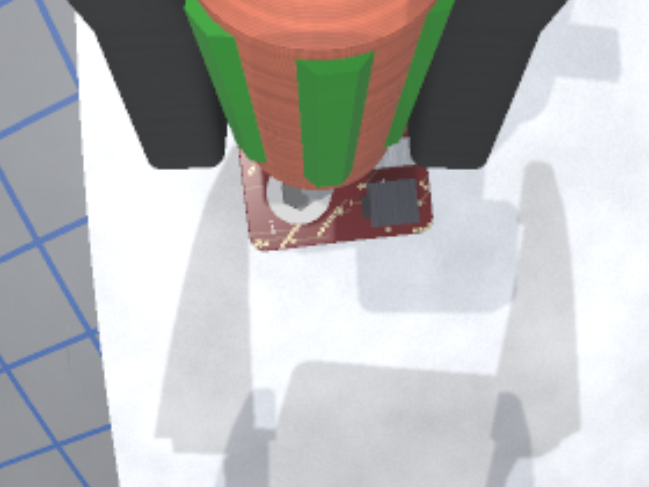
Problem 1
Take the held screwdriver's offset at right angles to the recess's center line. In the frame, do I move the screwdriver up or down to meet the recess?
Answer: down
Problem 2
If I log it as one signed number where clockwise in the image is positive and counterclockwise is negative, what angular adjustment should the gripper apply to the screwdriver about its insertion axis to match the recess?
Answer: -7°
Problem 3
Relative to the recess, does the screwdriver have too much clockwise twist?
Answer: Yes.
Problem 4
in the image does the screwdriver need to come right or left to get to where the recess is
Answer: left
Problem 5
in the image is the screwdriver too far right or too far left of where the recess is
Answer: too far right
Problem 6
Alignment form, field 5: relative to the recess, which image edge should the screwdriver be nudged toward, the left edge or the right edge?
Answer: Left edge
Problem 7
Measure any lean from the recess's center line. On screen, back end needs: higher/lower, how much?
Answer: Lower, 12°
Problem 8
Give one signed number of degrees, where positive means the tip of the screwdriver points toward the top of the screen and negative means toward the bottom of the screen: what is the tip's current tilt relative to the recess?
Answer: -12
